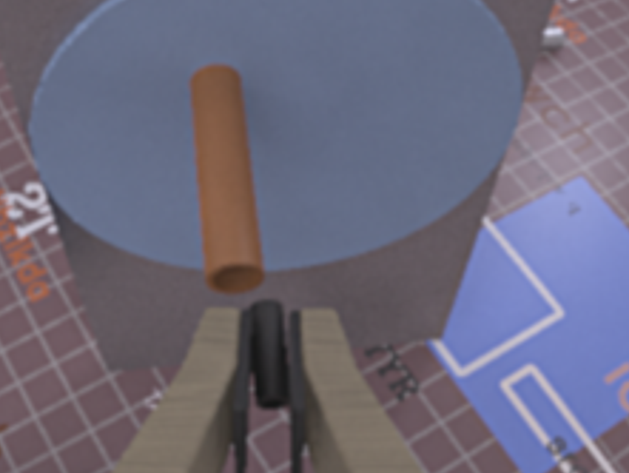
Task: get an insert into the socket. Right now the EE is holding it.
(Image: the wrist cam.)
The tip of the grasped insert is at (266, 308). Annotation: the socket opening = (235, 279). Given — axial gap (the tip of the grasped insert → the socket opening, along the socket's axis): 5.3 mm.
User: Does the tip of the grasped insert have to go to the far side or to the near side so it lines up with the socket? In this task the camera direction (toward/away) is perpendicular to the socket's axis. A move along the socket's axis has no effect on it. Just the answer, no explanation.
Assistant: near side
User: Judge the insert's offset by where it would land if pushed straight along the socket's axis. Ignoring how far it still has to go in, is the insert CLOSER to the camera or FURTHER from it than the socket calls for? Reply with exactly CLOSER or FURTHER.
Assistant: FURTHER
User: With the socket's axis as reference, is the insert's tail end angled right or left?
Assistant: left
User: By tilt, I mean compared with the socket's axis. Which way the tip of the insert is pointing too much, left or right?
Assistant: It points too much to the right.
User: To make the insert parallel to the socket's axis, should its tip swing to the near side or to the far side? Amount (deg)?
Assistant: near side, 0.5°
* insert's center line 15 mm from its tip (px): (271, 384)
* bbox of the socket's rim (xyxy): [212, 266, 258, 291]
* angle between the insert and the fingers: 36.8°
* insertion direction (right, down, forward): [-0.12, -0.89, 0.44]
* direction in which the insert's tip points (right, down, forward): [-0.08, -0.89, 0.45]
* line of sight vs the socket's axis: 59.1°
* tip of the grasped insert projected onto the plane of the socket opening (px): (263, 282)
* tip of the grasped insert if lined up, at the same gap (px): (237, 305)
